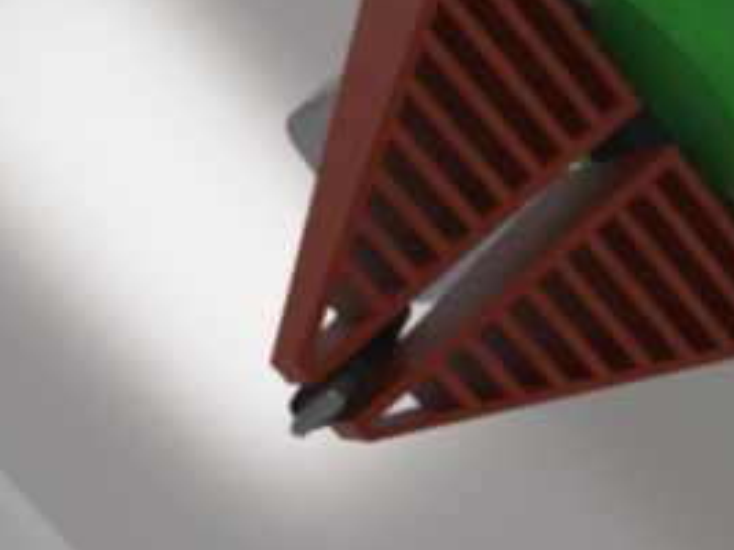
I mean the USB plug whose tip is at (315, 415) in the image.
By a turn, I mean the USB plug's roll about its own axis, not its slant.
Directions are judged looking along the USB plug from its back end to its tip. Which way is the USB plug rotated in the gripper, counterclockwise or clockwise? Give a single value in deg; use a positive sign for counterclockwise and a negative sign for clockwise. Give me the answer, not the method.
-3
